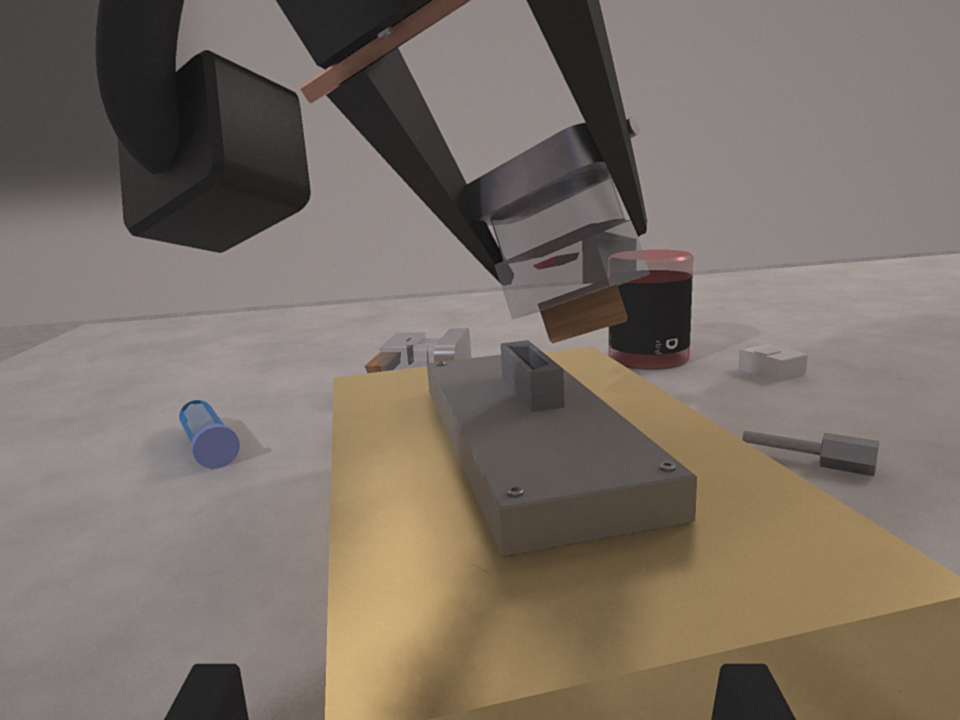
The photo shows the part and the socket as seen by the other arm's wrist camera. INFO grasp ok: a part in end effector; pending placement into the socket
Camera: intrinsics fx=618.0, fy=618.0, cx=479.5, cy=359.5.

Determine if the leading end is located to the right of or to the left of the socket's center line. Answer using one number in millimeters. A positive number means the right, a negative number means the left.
23

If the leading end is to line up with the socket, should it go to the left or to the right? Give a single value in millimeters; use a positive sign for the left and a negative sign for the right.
23

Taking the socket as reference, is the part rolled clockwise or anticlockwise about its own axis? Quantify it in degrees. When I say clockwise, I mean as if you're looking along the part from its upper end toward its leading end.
41° anticlockwise

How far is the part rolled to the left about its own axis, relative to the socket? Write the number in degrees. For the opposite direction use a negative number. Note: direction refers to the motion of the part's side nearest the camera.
-41

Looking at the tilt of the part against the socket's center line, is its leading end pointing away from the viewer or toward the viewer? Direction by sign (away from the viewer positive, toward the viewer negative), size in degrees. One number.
-13

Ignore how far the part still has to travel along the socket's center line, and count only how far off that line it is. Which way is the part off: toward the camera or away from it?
Away from the camera, 9 mm.

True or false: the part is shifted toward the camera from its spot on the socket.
False

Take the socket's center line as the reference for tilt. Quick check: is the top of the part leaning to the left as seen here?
Yes.

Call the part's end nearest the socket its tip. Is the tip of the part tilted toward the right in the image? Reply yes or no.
yes
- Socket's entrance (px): (529, 354)
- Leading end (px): (592, 331)
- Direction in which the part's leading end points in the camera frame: [0.31, 0.95, 0.02]
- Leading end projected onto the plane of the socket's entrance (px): (592, 346)
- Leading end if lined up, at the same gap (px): (528, 339)
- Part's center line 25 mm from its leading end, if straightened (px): (591, 264)
